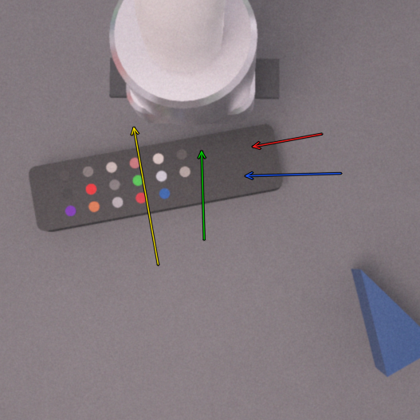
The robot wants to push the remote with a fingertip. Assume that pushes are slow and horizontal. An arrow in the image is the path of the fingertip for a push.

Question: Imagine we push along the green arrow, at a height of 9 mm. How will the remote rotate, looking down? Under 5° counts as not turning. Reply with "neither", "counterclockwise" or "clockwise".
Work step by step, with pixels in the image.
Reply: The push goes from (204, 239) to (201, 151).
In the image, it goes mostly up.
The center of mass is at (157, 178).
The push's line passes right of the center of mass.
Pushing up, right of the center of mass, turns it counterclockwise.
Answer: counterclockwise
